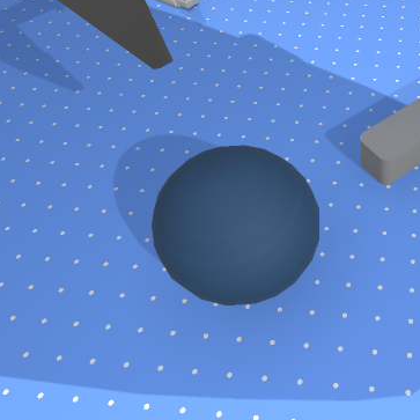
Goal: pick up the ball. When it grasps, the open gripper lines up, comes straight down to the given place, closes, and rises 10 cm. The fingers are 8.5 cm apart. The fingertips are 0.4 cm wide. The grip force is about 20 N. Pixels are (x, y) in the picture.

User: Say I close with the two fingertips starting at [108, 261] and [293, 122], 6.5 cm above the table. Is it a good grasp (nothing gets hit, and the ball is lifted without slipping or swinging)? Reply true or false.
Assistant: false
